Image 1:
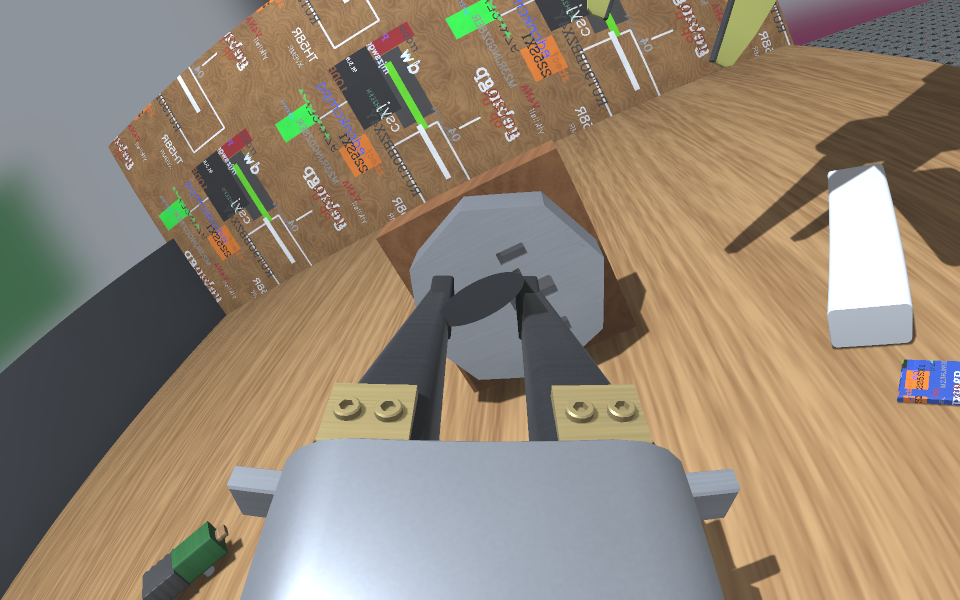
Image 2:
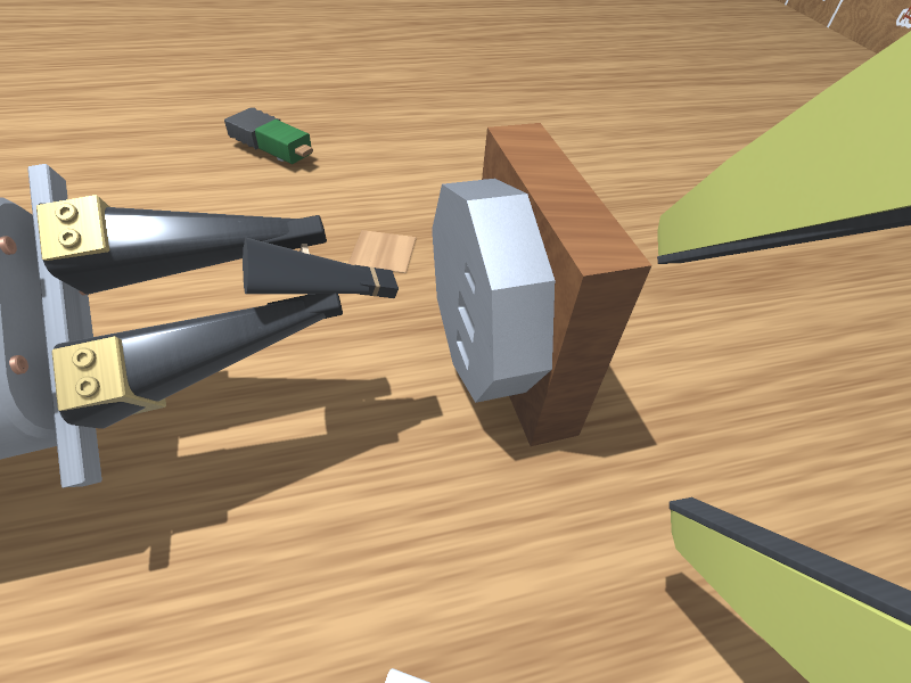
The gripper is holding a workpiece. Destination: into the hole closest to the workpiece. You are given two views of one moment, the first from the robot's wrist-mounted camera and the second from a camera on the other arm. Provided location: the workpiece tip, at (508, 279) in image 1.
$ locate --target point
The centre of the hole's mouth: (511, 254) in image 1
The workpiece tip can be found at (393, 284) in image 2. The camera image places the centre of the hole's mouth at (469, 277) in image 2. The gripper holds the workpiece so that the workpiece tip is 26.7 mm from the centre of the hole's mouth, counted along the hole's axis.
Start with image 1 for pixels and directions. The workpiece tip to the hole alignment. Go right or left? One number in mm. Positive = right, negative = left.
1.3
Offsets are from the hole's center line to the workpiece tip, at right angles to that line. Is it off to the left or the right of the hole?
left
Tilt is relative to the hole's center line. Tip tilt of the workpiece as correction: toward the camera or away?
As correction, the tip should be tilted 18° toward the camera.
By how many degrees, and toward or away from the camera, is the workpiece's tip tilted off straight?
18 degrees, away from the camera.
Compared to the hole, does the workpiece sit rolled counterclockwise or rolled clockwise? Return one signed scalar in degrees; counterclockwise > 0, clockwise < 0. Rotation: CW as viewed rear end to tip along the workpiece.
3
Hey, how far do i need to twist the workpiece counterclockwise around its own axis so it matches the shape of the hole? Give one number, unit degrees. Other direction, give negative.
-3
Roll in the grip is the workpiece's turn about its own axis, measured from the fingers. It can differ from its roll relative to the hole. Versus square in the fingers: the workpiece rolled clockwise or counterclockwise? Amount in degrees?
29 deg counterclockwise
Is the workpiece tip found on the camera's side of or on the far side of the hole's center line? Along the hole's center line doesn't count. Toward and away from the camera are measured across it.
Camera's side
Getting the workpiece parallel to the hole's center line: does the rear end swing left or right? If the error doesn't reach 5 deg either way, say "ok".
Right
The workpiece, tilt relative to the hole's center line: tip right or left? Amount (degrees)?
9 deg right
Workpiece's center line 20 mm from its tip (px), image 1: (498, 286)
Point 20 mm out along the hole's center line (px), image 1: (512, 274)
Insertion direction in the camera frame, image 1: [0.05, -0.46, 0.89]
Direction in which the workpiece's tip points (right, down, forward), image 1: [0.22, -0.15, 0.96]
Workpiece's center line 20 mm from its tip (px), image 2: (335, 276)
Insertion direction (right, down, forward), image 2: [0.96, -0.17, 0.22]
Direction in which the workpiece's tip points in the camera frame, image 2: [0.88, 0.07, 0.47]
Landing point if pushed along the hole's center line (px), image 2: (469, 273)
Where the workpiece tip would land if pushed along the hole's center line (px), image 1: (508, 251)
